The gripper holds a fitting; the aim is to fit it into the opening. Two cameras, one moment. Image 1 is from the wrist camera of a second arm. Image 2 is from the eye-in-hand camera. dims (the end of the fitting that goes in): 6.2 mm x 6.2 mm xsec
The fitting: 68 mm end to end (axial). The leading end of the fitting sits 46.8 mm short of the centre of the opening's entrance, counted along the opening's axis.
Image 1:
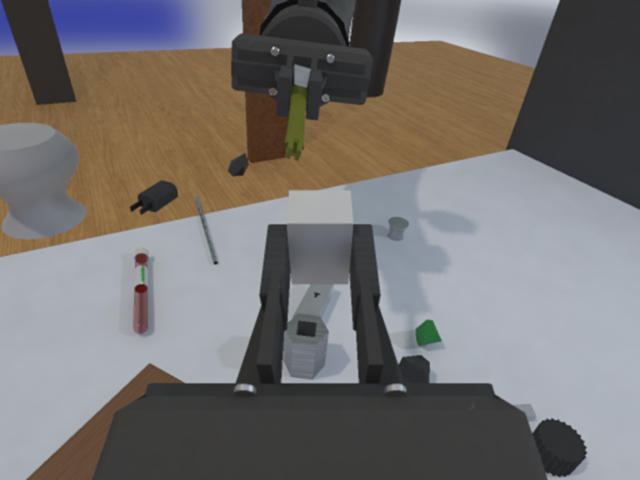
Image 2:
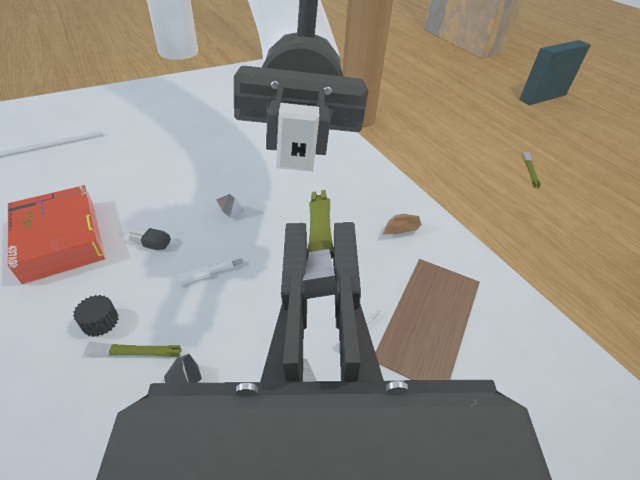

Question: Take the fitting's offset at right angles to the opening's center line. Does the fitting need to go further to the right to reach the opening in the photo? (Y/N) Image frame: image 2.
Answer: N
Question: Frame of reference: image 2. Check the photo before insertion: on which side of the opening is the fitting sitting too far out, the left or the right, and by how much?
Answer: The right, 10 mm
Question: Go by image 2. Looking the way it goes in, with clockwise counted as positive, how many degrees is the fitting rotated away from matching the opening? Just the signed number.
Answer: -16.9
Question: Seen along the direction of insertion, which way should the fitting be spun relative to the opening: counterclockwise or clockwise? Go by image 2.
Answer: It should be spun clockwise.
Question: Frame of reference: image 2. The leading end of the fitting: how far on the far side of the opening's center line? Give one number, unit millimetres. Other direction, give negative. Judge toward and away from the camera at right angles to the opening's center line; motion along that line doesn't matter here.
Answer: 3
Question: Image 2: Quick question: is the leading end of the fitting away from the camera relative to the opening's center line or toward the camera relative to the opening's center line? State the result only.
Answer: away
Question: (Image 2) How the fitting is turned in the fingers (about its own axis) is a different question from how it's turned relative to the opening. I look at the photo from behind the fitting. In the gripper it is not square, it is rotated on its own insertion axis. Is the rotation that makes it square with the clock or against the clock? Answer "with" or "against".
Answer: with
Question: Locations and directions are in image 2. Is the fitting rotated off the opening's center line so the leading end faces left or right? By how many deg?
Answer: right, 0.9 degrees
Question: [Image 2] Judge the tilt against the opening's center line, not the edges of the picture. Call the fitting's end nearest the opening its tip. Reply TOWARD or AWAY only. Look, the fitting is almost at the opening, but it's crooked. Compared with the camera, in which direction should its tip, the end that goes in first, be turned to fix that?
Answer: TOWARD
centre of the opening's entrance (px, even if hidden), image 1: [316, 224]
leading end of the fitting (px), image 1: [293, 154]
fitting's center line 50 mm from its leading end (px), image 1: [299, 91]
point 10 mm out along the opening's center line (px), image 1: [316, 206]
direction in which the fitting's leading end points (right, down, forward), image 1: [-0.02, 0.80, -0.60]
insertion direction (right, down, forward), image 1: [0.00, 0.73, -0.68]
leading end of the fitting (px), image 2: [319, 197]
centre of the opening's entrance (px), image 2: [298, 149]
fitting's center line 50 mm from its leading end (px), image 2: [320, 255]
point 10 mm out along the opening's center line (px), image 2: [298, 157]
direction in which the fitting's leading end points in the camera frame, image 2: [0.00, -0.47, 0.88]
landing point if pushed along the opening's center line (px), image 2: [318, 155]
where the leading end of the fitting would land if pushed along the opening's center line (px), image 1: [288, 228]
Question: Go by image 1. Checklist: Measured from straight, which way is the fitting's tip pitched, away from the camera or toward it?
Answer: The tip is pitched 5.9° away from the camera.
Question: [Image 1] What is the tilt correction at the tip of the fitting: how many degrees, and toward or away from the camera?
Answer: 5.9° toward the camera
